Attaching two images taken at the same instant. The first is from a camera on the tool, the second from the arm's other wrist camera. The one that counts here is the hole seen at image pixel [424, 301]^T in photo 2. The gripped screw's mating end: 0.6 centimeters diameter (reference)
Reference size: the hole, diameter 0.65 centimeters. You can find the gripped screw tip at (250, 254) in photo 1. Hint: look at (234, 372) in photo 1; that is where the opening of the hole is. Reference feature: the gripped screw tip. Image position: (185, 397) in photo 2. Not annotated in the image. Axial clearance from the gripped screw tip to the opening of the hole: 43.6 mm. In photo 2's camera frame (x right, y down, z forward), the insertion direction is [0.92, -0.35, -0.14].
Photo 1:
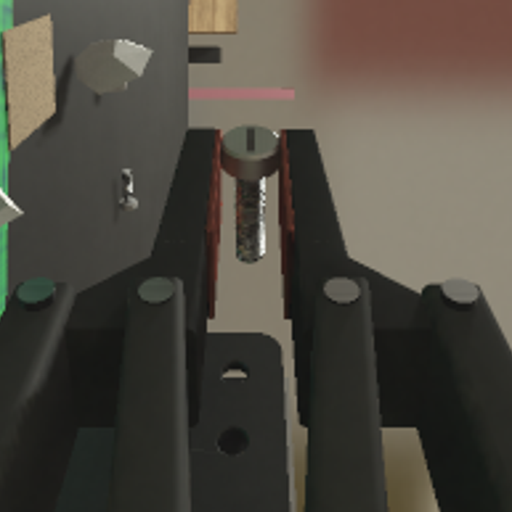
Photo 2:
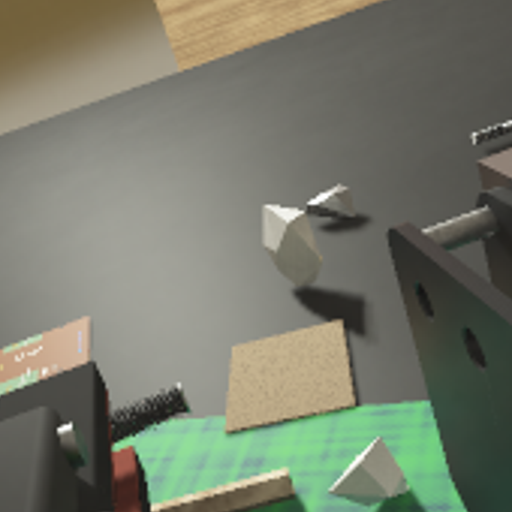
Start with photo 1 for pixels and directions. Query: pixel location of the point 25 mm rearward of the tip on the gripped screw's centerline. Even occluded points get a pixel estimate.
(250, 155)
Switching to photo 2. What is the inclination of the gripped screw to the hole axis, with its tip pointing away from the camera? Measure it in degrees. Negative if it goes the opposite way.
3.4
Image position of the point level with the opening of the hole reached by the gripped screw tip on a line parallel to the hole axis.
(442, 305)
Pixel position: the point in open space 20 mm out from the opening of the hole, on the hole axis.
(312, 342)
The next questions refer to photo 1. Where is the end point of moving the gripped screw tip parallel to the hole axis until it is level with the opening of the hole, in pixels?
(248, 404)
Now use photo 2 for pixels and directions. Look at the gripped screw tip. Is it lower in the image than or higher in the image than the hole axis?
lower
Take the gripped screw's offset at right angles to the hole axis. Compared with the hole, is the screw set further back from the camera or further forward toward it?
Further forward
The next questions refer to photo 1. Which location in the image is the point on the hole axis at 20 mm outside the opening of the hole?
(234, 309)
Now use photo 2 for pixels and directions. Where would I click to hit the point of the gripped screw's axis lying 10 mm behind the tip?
(130, 420)
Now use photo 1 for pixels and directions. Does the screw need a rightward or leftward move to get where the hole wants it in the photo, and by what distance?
Leftward, 3.4 mm
